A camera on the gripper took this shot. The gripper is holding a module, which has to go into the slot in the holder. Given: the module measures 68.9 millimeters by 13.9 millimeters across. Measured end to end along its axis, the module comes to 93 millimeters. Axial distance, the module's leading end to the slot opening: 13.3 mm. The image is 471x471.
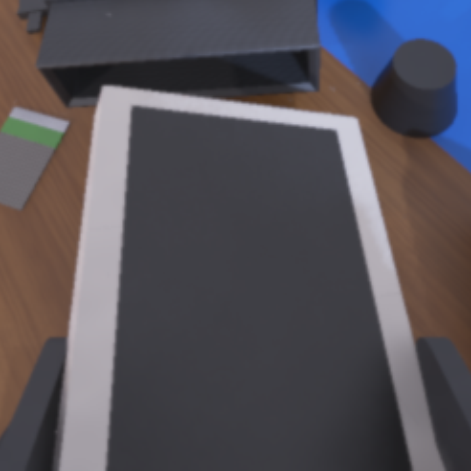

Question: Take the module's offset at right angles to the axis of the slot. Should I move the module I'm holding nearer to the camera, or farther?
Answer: I should move it farther.

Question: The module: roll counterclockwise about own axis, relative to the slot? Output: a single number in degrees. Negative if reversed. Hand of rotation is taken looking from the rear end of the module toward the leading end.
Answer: -25

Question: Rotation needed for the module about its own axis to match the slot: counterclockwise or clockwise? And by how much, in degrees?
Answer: counterclockwise, 25 deg

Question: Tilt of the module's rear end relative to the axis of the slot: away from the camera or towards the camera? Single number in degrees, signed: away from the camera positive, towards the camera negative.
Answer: -3

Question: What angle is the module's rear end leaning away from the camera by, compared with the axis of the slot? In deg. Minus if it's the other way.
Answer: -3

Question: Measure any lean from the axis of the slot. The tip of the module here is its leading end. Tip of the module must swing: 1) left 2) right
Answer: 2

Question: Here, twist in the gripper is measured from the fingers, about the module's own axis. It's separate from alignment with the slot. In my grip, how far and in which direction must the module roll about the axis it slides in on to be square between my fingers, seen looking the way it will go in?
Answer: 17° counterclockwise

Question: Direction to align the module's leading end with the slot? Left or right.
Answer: left

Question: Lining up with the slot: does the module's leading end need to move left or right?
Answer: left

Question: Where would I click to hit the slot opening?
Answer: (182, 80)

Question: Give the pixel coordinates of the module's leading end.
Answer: (229, 114)

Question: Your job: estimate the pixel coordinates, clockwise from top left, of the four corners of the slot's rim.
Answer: (48, 71), (310, 52), (310, 87), (71, 103)

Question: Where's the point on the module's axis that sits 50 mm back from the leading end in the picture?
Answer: (245, 328)

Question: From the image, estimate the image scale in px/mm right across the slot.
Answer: 3.5

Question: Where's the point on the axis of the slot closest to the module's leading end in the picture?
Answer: (180, 122)

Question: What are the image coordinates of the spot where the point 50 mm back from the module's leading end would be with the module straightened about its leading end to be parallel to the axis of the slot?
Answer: (232, 331)

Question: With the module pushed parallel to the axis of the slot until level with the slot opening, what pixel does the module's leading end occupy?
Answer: (229, 72)
